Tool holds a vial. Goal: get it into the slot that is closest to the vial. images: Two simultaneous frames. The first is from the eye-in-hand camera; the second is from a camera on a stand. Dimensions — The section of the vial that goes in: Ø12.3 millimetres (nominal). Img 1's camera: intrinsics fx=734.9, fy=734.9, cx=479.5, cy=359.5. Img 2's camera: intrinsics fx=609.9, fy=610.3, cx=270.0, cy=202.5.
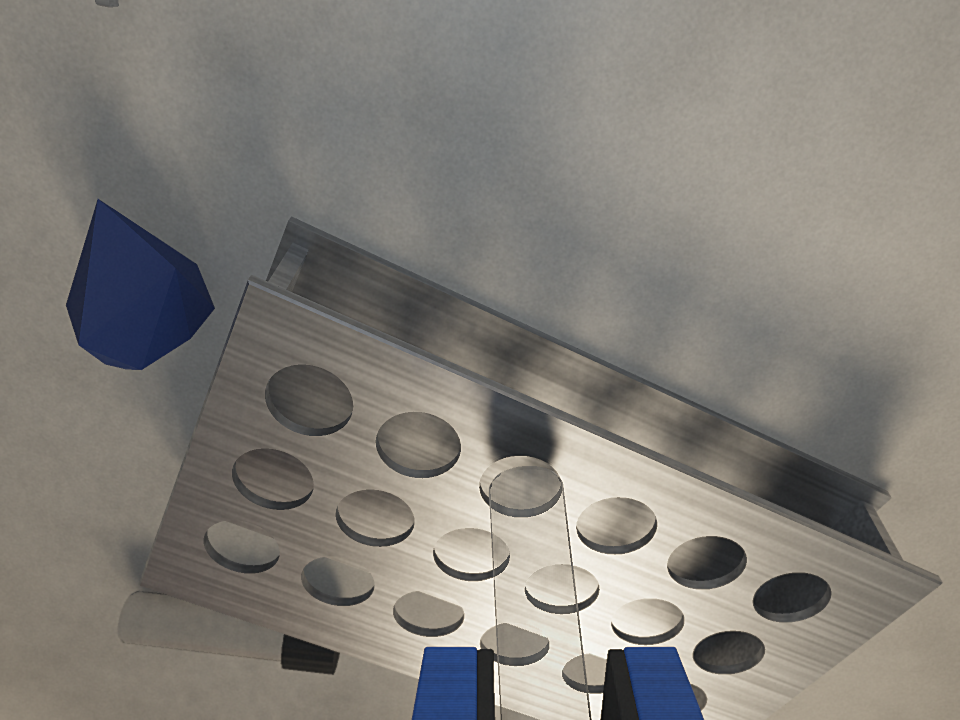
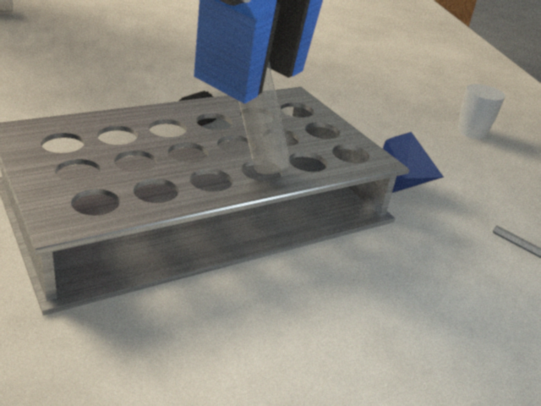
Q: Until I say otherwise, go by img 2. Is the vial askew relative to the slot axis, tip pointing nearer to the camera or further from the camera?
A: nearer
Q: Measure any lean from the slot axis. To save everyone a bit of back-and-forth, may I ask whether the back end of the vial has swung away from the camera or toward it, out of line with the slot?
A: Away
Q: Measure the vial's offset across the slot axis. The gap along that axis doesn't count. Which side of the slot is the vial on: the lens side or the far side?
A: the lens side
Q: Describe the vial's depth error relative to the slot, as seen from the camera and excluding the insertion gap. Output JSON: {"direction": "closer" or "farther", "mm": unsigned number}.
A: {"direction": "closer", "mm": 2.9}
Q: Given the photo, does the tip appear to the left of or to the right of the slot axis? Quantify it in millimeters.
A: 3.6 mm right
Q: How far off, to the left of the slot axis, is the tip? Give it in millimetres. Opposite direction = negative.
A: -3.6
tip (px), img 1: (525, 482)
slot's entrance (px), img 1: (520, 487)
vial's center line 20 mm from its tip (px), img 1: (535, 602)
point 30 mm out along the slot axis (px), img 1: (520, 637)
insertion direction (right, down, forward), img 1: [0.05, -0.55, 0.84]
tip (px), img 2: (272, 167)
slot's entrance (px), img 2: (261, 170)
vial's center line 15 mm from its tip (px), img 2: (263, 126)
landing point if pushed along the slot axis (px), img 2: (271, 176)
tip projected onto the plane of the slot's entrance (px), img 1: (525, 468)
